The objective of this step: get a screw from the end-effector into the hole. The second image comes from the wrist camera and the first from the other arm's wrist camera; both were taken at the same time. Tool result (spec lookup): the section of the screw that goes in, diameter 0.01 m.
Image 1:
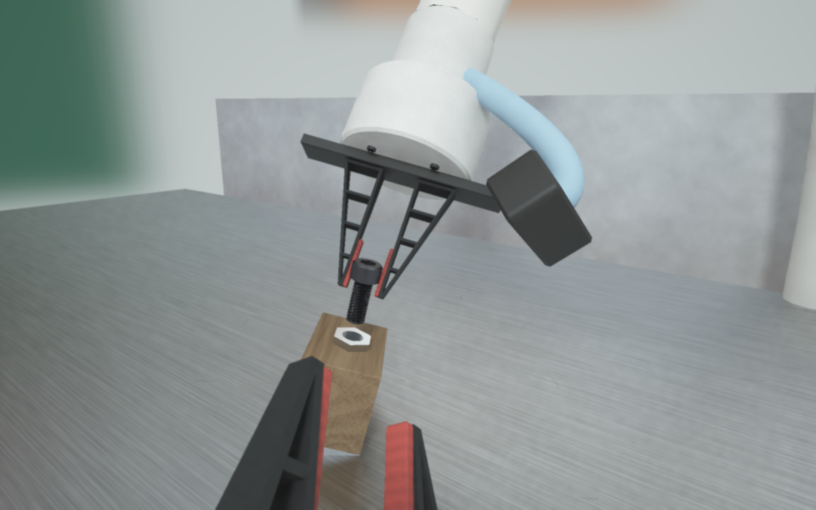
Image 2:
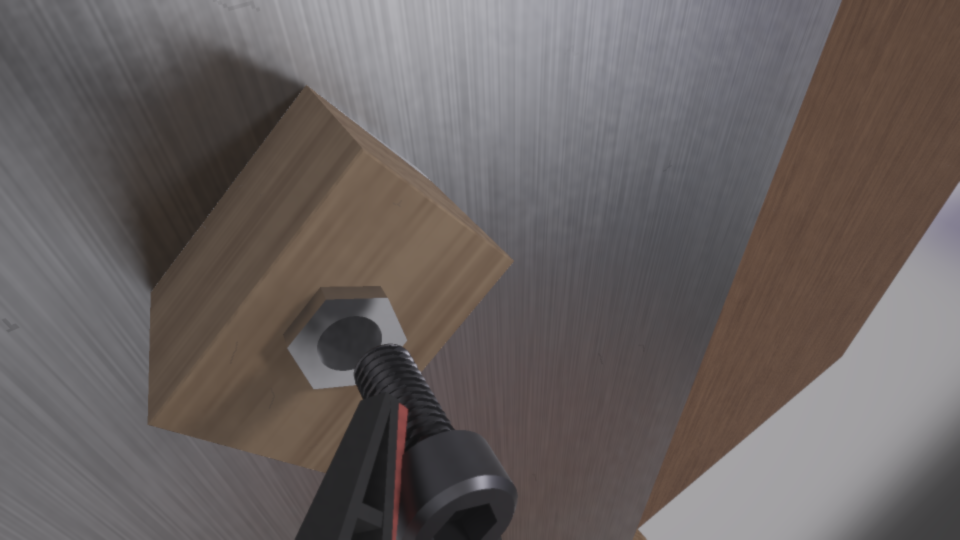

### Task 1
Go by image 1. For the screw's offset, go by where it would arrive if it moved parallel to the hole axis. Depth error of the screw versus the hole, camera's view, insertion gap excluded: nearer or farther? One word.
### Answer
nearer
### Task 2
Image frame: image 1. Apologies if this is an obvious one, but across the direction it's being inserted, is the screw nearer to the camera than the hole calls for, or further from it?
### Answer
nearer
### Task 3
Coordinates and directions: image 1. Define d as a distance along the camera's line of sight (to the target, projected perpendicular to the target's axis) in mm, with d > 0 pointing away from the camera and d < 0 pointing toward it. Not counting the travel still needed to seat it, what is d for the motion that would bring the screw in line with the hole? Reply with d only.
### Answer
3.2
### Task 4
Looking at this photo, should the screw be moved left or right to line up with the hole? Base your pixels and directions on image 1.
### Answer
It should be moved right.
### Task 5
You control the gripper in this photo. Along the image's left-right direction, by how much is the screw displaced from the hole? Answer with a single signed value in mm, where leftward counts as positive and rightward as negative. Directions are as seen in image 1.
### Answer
+0.8 mm
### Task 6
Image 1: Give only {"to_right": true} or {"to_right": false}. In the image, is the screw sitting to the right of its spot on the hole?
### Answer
{"to_right": false}
